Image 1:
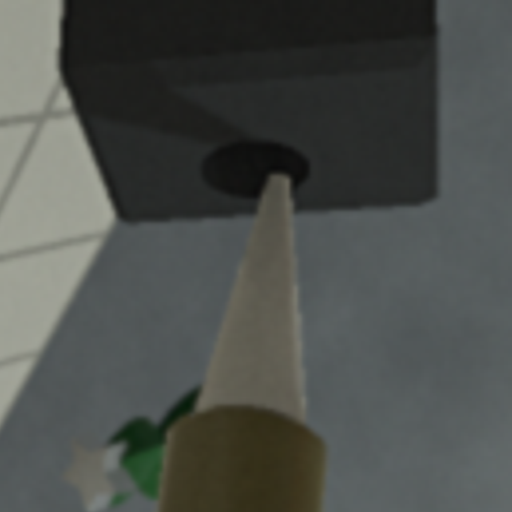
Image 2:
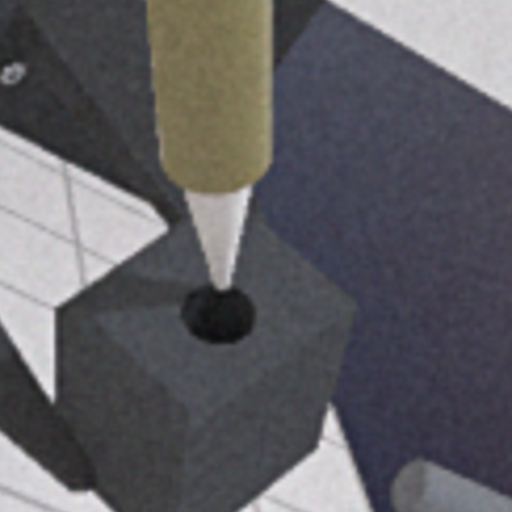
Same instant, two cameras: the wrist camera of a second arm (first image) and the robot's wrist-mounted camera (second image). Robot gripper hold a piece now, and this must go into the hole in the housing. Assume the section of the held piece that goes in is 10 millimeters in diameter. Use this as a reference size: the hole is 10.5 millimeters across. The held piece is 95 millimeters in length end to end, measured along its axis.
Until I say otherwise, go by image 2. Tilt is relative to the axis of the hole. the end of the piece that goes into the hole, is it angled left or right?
right
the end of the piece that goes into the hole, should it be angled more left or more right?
left
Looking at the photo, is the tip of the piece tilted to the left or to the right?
To the right.
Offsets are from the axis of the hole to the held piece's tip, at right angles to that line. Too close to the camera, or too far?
Too far.
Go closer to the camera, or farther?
Closer.
